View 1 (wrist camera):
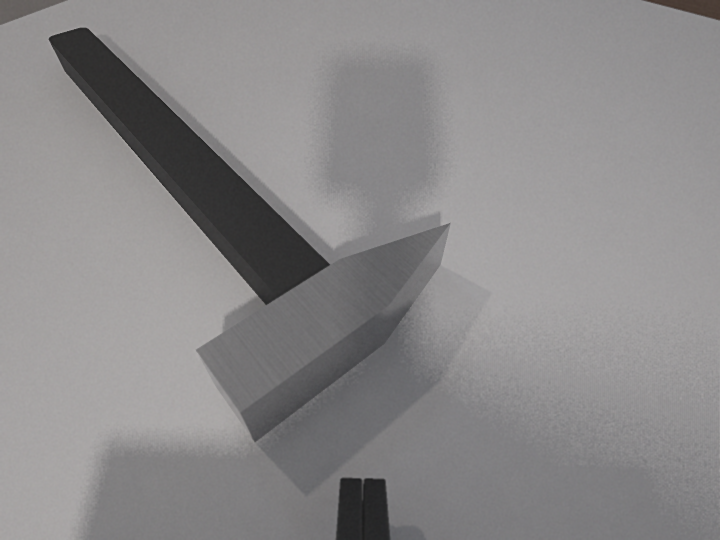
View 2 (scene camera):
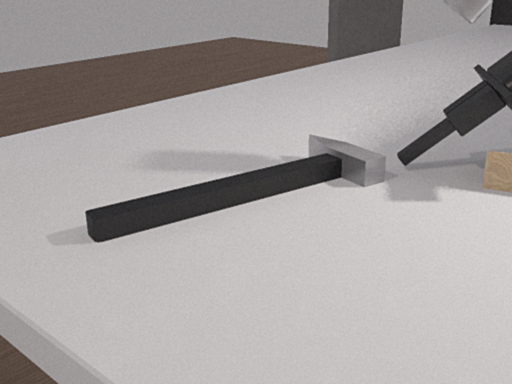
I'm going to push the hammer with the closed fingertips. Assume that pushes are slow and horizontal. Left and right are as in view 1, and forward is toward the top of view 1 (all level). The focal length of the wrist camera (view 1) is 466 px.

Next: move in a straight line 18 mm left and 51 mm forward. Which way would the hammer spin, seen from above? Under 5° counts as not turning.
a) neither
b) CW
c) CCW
a

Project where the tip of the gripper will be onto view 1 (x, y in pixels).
(305, 322)

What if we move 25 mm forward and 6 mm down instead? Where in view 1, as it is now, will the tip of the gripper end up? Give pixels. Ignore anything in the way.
(361, 409)
